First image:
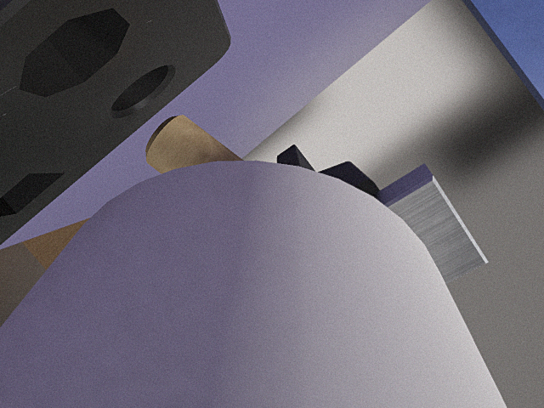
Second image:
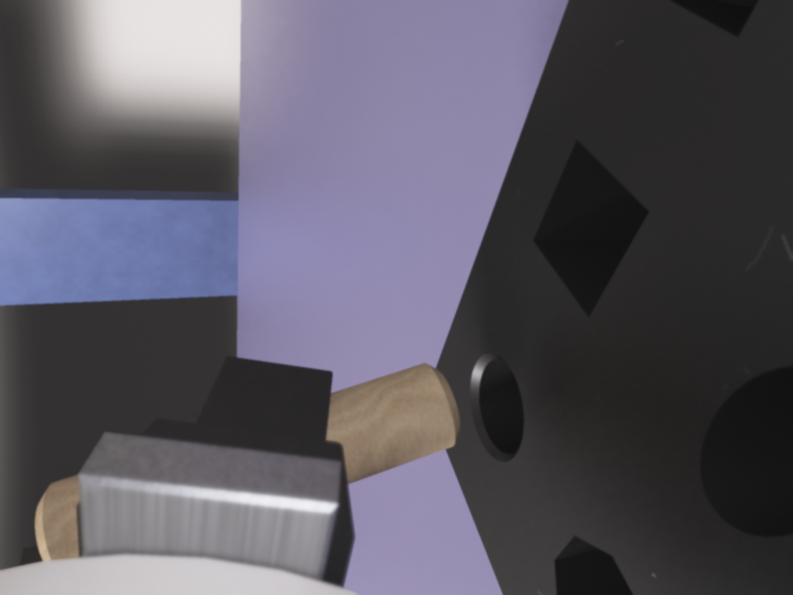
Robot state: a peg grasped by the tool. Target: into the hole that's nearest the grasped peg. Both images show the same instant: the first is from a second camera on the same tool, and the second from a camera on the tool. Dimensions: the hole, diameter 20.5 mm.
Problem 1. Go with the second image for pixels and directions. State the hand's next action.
Tilt the peg's back end 12 degrees up in the image and 9 degrees closer to the camera, pivoting on its tip. Shift the peg 2.3 mm down in the image and 3.4 mm farther from the camera. Then push it straight in.
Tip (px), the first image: (161, 135)
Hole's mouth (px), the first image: (143, 92)
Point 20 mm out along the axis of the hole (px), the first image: (187, 146)
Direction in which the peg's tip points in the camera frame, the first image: [-0.80, -0.60, 0.02]
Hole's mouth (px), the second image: (494, 406)
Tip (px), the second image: (446, 401)
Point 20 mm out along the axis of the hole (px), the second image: (409, 417)
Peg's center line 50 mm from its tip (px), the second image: (200, 485)
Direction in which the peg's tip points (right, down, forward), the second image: [0.93, -0.27, 0.23]
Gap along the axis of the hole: 12.8 mm
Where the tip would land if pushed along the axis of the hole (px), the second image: (500, 395)
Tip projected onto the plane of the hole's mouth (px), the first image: (132, 101)
